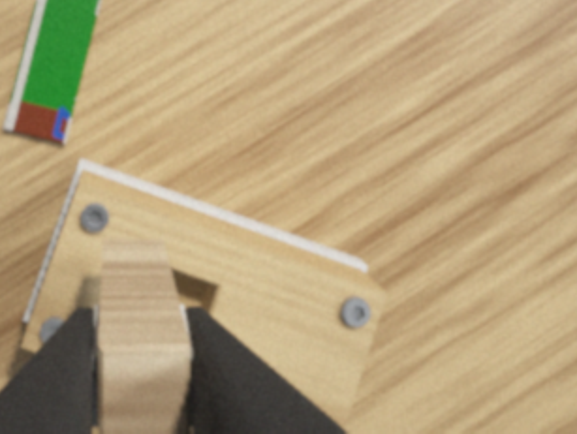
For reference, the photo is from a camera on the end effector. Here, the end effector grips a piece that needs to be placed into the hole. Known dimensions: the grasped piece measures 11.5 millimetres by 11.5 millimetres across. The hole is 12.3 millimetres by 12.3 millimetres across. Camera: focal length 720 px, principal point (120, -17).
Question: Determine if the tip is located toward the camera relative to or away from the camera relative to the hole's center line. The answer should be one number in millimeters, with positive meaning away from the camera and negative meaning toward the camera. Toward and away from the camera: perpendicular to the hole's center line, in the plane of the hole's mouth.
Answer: -14
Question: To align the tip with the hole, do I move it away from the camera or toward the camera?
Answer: away
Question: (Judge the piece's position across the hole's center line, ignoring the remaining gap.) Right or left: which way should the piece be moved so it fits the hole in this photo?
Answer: right
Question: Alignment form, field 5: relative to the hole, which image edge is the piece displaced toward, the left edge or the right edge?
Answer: Left edge
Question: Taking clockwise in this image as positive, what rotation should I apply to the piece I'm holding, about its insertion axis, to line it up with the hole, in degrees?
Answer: +20°
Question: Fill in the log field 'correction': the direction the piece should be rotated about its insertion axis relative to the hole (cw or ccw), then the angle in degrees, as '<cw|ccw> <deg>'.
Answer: cw 20
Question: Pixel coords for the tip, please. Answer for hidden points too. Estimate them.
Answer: (133, 269)
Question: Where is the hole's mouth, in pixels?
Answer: (181, 305)
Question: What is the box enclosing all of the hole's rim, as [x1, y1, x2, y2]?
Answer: [143, 267, 218, 344]
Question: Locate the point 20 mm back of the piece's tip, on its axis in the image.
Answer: (136, 309)
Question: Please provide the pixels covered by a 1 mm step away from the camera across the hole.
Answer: 4.9
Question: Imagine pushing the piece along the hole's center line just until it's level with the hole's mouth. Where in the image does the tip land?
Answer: (131, 247)
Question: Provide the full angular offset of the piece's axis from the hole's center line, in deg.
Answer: 0
